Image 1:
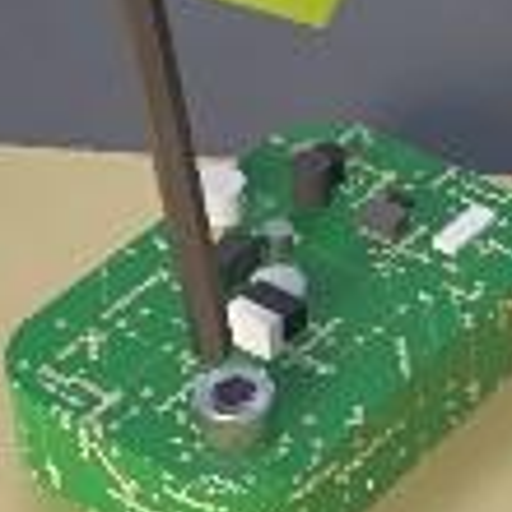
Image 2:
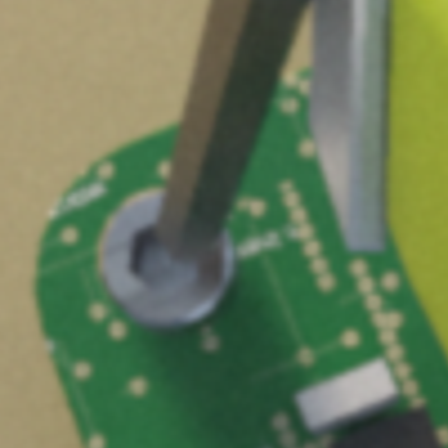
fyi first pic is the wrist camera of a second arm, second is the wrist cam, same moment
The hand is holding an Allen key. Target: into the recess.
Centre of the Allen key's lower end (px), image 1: (215, 355)
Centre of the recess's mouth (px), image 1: (234, 390)
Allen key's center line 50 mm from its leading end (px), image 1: (144, 17)
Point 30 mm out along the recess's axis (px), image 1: (219, 215)
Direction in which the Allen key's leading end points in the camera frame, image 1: [0.08, 0.81, 0.57]
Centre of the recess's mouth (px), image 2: (164, 255)
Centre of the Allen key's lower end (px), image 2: (188, 232)
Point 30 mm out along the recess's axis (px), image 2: (110, 186)
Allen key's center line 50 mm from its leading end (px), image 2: (239, 67)
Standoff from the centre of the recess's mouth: 4.9 mm
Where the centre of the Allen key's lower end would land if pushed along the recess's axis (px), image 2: (195, 242)
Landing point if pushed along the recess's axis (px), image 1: (218, 382)
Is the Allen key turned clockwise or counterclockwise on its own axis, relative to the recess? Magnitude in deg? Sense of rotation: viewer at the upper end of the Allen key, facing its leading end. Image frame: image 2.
Clockwise, 20°
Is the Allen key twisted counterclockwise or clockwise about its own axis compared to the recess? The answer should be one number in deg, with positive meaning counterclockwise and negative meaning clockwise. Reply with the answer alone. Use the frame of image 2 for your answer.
-20
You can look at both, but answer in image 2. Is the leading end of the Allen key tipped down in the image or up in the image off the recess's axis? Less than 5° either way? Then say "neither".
neither
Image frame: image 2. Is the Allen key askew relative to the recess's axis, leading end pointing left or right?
Left
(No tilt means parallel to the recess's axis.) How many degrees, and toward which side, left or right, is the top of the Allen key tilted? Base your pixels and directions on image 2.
10 degrees, right
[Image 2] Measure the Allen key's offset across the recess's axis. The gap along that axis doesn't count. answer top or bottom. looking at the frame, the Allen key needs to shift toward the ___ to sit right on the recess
bottom
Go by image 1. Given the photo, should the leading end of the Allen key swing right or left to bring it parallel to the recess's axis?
Left
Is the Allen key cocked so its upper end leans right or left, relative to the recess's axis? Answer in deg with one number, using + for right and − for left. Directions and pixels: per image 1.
-6
